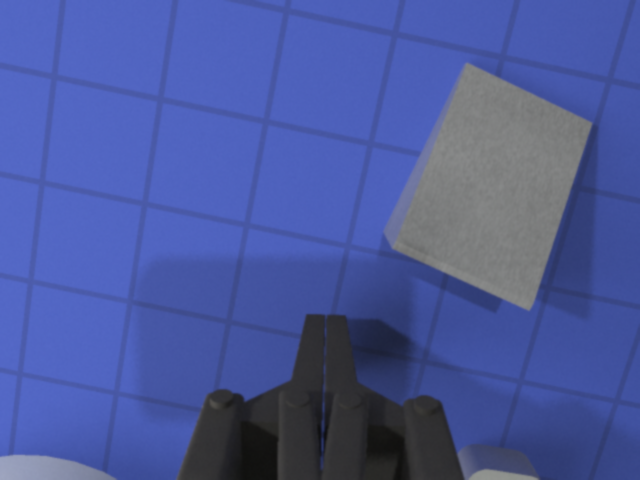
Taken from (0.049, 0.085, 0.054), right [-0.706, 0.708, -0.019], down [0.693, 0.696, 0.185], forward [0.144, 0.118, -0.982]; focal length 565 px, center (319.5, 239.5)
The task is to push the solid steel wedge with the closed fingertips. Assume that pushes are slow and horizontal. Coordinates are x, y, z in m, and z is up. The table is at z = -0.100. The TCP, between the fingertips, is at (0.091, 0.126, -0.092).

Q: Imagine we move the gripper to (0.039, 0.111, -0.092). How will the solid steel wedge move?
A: It slides, and turns clockwise by about 50° (seen from above).

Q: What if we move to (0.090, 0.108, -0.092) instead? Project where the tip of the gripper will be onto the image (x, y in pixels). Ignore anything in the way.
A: (281, 304)

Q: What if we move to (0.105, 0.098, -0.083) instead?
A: (210, 327)
